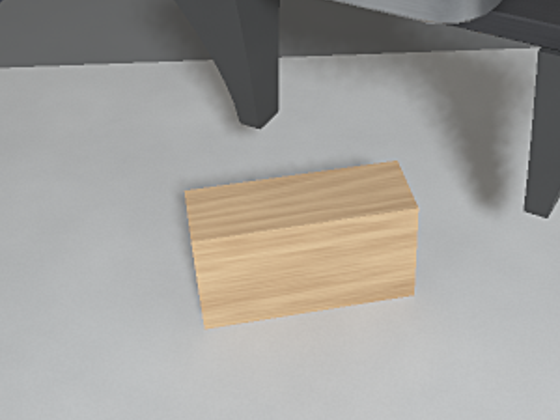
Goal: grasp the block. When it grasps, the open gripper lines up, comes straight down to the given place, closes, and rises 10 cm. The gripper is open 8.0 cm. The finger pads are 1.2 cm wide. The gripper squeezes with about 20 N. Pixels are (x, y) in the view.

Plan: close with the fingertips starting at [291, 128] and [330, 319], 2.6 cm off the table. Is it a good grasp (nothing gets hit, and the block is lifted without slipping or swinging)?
Yes
